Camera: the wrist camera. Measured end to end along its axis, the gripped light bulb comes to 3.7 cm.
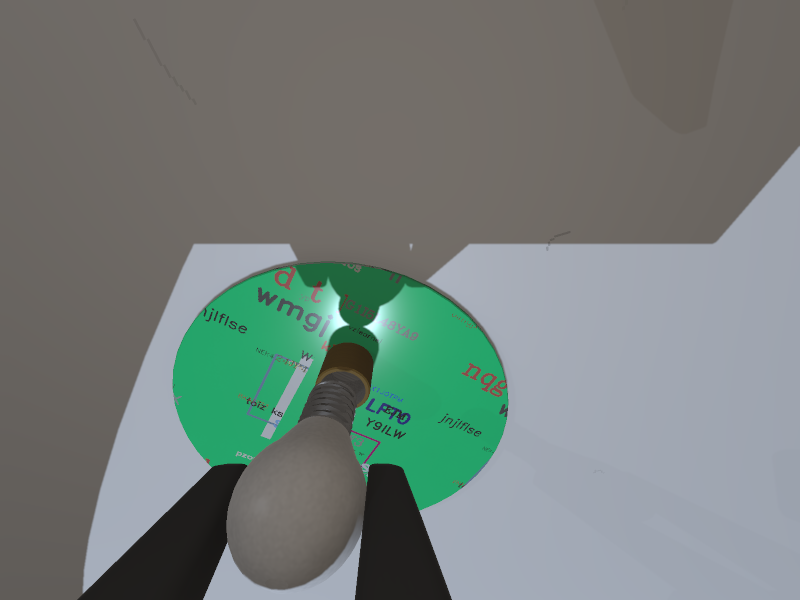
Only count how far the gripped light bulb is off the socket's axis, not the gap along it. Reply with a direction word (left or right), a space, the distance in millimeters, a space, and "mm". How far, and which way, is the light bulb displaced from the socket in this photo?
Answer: left 1.7 mm

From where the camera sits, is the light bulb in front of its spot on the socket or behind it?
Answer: in front

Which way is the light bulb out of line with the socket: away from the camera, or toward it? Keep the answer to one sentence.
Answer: It is out of line toward the camera.

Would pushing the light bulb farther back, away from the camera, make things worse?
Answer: No
